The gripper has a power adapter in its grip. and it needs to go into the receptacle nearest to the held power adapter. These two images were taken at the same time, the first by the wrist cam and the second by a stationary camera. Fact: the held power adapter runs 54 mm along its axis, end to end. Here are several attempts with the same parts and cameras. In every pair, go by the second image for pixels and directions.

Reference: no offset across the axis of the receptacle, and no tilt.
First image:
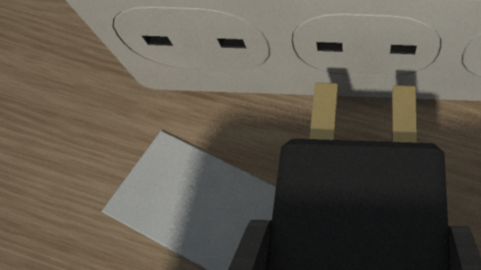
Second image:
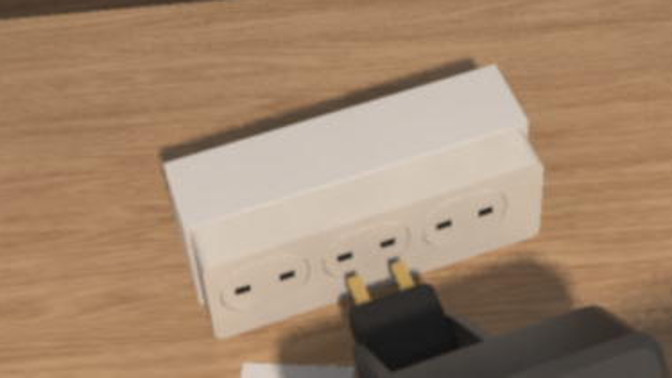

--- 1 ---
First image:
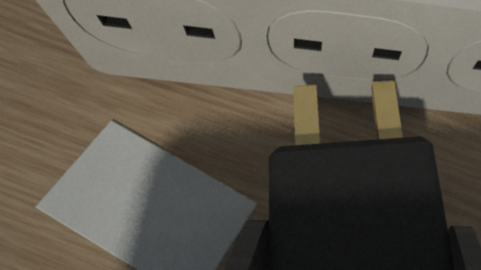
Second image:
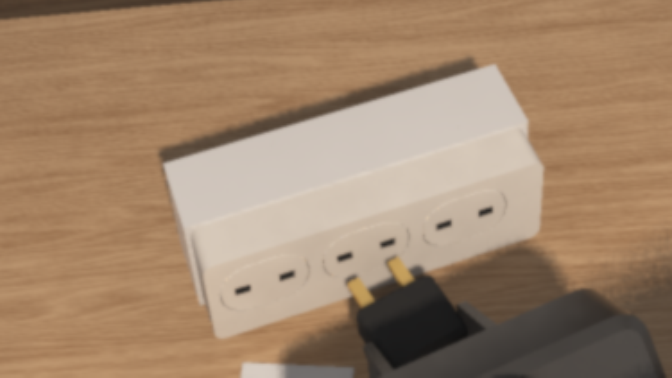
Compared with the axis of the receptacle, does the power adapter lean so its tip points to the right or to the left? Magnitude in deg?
Left, 10°
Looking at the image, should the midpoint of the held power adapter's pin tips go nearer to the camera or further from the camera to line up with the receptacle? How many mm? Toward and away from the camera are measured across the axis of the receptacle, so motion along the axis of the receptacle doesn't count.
Nearer, 7.5 mm
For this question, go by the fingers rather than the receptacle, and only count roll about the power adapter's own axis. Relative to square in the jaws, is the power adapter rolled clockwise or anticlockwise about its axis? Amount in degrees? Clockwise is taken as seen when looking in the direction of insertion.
Clockwise, 5°
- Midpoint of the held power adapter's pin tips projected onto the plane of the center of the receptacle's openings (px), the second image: (367, 259)
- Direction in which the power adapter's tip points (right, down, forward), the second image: [-0.47, -0.55, 0.68]
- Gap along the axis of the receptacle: 7.4 mm

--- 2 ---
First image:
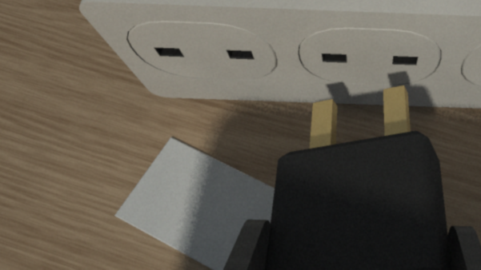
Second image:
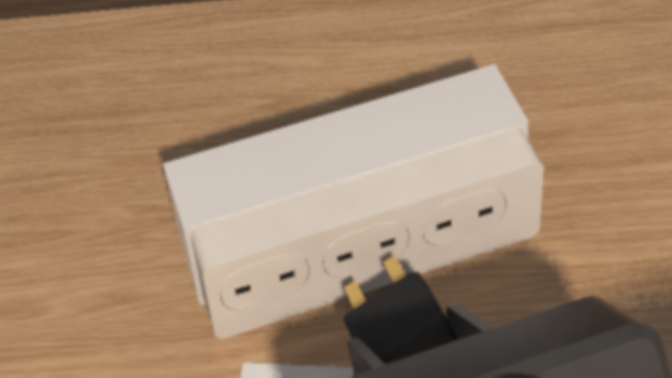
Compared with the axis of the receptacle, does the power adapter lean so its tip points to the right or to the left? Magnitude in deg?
Left, 4°
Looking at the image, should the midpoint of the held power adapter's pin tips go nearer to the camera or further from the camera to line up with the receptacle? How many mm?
Further, 0.9 mm
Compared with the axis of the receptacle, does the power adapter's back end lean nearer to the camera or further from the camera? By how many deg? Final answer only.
Nearer, 8°
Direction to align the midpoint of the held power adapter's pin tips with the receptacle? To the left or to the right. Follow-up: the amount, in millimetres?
Right, 2.5 mm
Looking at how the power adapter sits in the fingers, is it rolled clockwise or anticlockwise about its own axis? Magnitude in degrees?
Anticlockwise, 20°
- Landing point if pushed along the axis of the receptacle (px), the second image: (361, 251)
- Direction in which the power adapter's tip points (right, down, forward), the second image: [-0.34, -0.47, 0.82]
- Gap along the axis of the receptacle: 13.1 mm
